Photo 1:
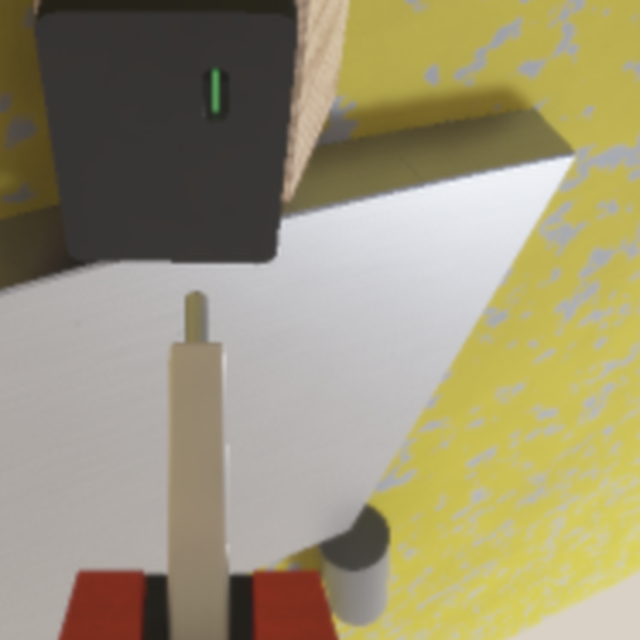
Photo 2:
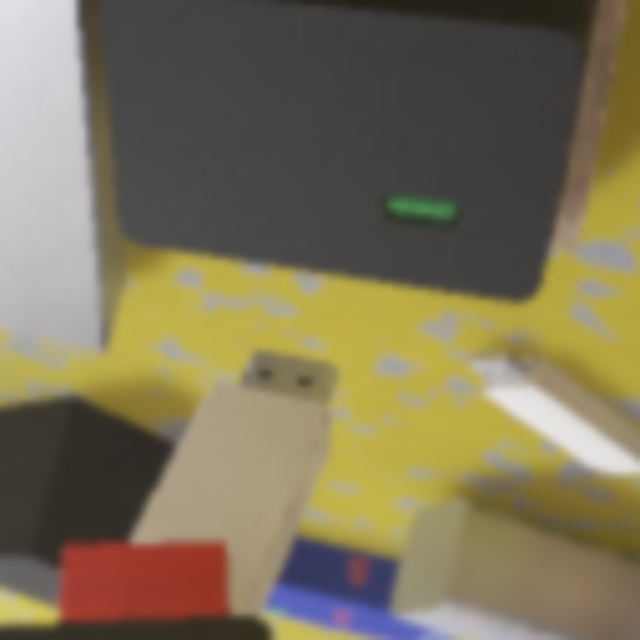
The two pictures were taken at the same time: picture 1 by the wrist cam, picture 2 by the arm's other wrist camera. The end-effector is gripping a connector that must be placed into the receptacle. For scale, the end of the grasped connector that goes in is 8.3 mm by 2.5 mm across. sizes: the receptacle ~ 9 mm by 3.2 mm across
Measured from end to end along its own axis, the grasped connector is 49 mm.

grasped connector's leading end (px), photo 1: [196, 311]
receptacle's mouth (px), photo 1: [215, 96]
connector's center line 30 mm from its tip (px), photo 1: [198, 572]
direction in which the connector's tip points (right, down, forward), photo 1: [-0.01, -0.94, 0.35]
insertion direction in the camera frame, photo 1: [0.02, -0.92, 0.39]
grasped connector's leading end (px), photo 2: [296, 364]
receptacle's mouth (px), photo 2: [419, 213]
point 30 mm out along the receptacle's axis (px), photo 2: [352, 402]
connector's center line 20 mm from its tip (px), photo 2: [221, 522]
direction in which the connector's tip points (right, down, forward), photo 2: [0.36, -0.72, 0.60]
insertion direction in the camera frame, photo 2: [0.32, -0.71, 0.63]
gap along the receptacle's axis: 28.1 mm
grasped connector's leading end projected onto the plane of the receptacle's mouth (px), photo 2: [365, 192]
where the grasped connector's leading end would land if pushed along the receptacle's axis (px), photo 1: [201, 128]
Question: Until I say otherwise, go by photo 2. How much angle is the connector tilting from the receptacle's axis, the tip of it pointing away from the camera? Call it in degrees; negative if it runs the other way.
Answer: -2
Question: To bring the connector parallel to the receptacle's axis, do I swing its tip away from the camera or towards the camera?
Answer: away
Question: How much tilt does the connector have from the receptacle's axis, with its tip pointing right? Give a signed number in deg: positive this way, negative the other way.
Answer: 2
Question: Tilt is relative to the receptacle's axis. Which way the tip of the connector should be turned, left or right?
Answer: It should be turned to the left.
